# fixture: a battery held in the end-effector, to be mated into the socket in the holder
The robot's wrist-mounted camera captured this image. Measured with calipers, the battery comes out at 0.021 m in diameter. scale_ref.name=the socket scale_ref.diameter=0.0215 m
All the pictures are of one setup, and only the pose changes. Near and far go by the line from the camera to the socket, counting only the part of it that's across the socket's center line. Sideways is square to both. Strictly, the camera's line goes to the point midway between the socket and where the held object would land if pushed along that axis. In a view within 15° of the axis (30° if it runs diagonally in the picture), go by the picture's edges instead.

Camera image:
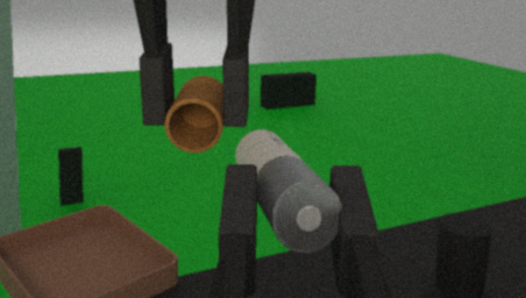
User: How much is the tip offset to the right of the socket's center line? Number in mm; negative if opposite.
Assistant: 30.1

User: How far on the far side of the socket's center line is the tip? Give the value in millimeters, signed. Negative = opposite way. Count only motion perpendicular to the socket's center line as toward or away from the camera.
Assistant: 2.7

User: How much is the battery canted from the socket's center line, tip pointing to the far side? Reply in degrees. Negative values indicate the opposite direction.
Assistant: 13

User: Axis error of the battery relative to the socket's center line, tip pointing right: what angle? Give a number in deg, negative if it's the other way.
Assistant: -10

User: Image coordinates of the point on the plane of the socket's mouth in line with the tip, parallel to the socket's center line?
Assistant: (260,146)

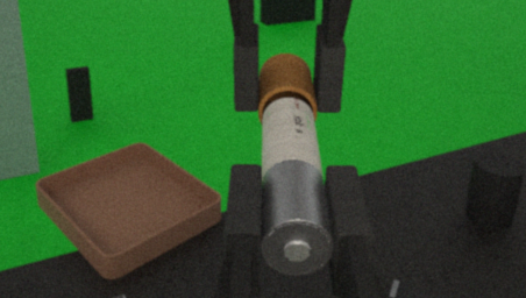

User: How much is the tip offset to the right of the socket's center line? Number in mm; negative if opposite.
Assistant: 0.0

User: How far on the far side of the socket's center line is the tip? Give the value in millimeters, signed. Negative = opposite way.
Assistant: 0.0

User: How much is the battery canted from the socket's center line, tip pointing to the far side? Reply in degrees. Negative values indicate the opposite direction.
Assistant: 0

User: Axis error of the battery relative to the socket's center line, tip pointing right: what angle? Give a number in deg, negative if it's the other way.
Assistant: 0

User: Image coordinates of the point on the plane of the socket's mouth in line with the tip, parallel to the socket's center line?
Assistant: (287,113)

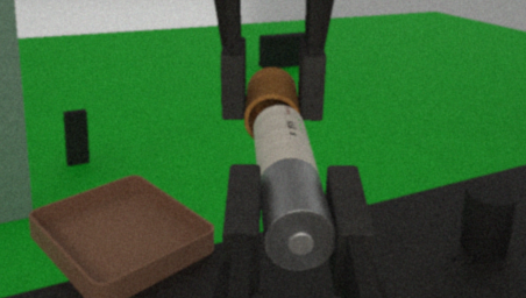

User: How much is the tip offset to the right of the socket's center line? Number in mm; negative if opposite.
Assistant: 2.6

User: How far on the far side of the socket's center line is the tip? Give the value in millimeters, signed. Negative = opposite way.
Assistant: -3.4

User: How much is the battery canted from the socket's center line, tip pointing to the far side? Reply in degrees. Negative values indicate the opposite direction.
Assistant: 0

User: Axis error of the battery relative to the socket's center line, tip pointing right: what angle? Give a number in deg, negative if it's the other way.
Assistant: -4

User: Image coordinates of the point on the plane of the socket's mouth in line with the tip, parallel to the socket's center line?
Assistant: (278,113)

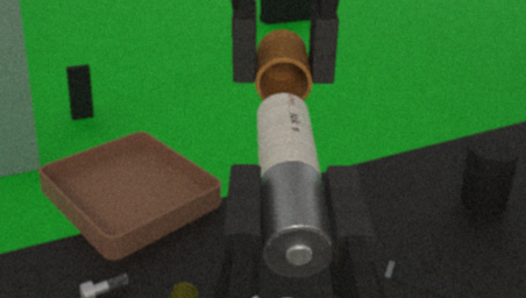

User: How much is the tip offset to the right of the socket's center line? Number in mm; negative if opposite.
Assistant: -1.2

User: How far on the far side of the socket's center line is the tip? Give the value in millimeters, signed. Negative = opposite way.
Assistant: 3.9

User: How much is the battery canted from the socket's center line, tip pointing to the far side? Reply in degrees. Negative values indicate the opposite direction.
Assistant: -4

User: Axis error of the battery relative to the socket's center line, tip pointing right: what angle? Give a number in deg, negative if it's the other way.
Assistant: -2

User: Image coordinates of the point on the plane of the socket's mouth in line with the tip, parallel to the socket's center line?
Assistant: (281,91)

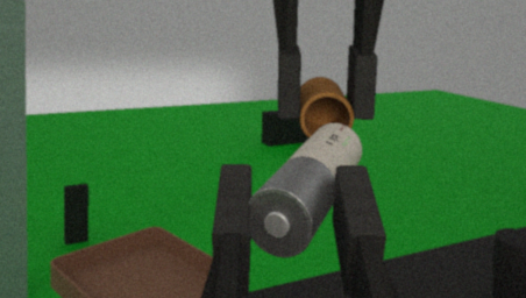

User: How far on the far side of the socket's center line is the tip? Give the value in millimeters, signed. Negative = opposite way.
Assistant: 3.2

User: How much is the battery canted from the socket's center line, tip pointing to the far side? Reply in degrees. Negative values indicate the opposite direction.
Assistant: 9

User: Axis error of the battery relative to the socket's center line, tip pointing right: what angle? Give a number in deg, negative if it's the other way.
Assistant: 20

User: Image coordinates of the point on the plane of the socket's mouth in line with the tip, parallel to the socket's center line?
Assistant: (328,125)

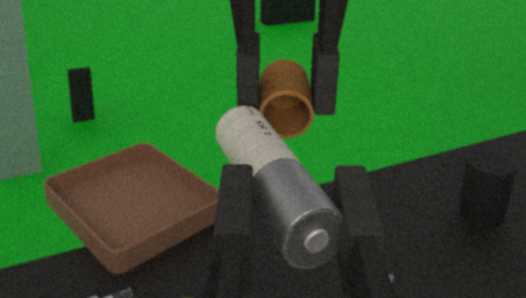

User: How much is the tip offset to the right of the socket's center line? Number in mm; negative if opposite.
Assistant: -19.8

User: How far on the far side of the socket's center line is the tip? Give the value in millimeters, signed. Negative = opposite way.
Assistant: -7.2

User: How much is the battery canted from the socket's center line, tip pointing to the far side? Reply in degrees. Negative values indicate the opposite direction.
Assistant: 4

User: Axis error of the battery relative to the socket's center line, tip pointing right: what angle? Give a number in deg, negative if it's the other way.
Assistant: -21

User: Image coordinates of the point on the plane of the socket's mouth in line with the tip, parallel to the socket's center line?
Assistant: (242,101)

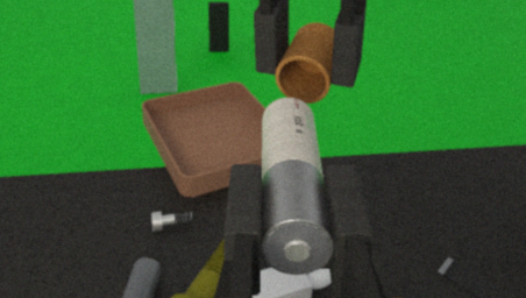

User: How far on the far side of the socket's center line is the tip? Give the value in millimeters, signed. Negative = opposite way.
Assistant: 4.5

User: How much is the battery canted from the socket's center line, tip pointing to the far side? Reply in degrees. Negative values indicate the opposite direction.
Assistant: 12

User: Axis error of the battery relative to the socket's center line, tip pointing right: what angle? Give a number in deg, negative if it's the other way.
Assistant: -14

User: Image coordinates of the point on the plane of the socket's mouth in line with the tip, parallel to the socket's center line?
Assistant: (301,89)
